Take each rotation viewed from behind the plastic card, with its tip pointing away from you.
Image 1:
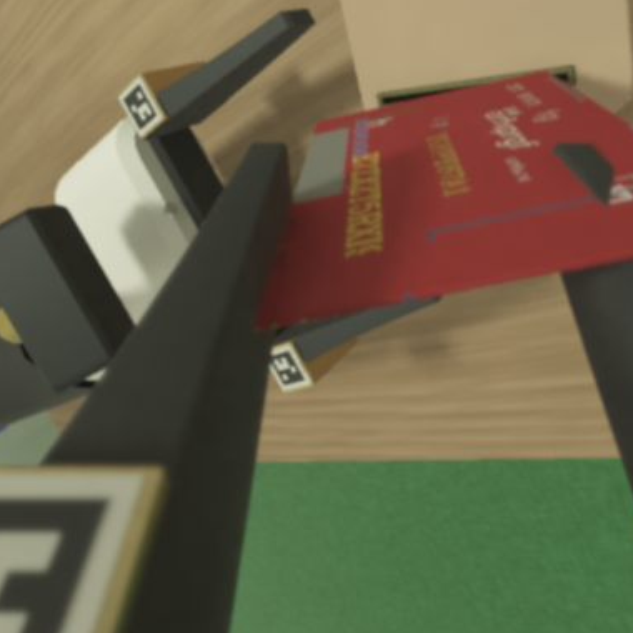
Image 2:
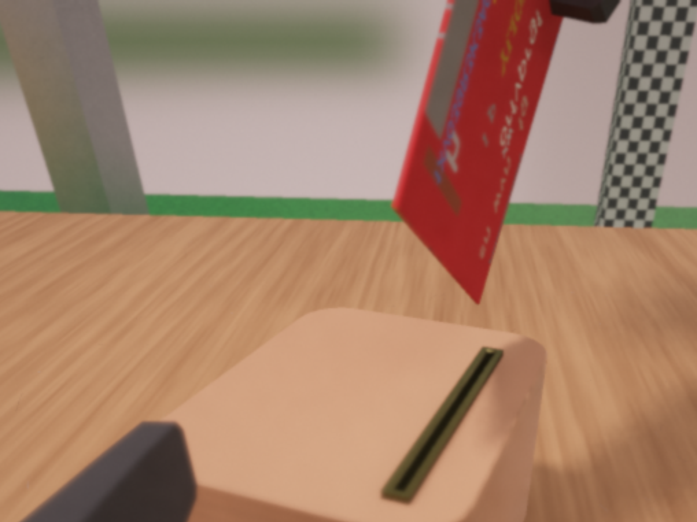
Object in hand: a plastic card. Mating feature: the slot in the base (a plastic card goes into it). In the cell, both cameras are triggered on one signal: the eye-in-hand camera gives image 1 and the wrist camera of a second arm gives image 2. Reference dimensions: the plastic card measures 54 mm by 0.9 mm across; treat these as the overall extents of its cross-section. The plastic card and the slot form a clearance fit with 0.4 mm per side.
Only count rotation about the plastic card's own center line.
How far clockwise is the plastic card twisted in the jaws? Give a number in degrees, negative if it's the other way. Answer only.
-12.8
